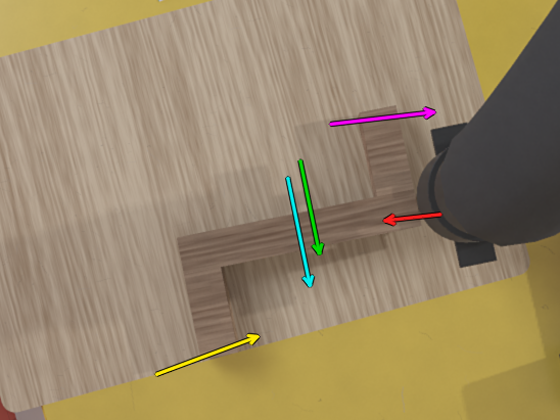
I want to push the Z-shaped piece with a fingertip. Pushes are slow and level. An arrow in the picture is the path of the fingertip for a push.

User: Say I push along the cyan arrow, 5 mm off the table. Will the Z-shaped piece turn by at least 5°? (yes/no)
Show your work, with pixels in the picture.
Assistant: The push goes from (287, 178) to (309, 285).
In the picture, it goes mostly down.
The center of mass is at (299, 232).
The push's line passes through the center of mass.
Pushing down, through the center of mass, slides it with almost no turn.
Answer: no
